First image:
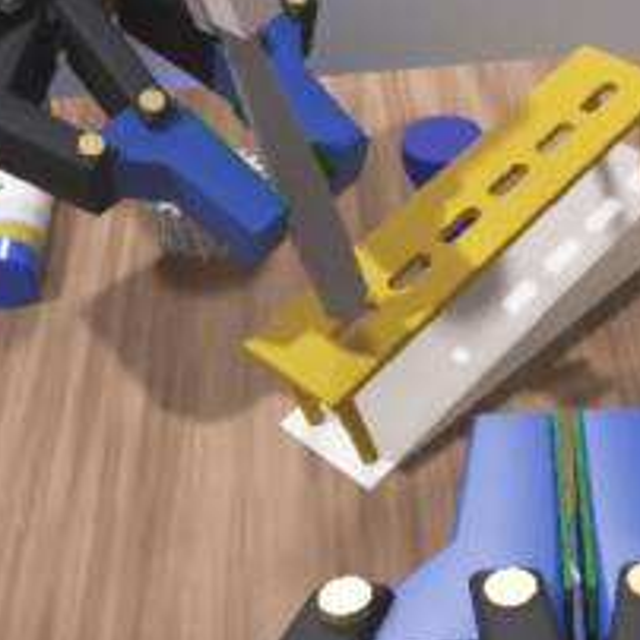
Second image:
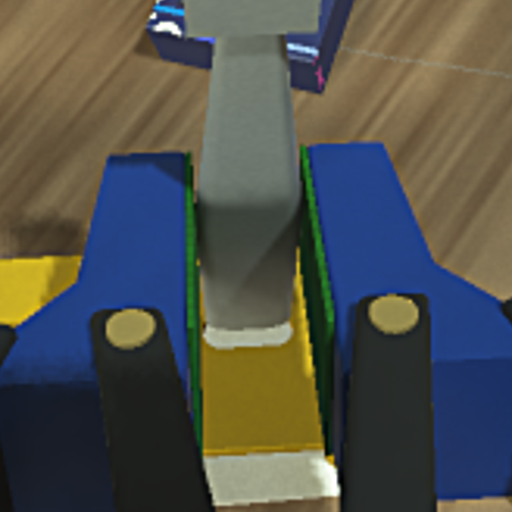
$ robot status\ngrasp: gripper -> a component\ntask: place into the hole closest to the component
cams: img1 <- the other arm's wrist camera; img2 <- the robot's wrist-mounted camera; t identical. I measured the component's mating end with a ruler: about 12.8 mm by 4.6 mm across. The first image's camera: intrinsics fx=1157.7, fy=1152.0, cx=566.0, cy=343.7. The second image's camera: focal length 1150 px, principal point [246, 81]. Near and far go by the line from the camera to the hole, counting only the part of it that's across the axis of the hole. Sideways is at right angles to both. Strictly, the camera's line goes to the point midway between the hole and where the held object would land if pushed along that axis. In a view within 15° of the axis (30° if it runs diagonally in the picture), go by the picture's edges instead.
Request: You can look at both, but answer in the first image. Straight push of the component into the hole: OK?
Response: Yes. It's lined up and straight, so slide it straight in.

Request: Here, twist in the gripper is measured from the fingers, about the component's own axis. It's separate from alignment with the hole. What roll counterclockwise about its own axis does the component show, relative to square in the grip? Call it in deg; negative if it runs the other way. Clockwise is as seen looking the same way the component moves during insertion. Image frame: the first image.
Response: 0
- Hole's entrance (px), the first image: [355, 321]
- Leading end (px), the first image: [351, 311]
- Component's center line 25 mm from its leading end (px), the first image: [321, 240]
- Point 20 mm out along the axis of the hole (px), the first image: [332, 267]
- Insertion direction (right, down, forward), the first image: [0.11, 0.60, 0.79]
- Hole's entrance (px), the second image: [247, 328]
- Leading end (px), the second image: [247, 320]
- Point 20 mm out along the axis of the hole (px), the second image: [248, 285]
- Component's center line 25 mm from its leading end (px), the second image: [248, 263]
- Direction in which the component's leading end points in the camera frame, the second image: [0.00, 0.48, 0.87]
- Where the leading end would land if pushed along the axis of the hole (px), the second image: [247, 328]
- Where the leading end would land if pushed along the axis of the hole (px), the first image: [355, 321]
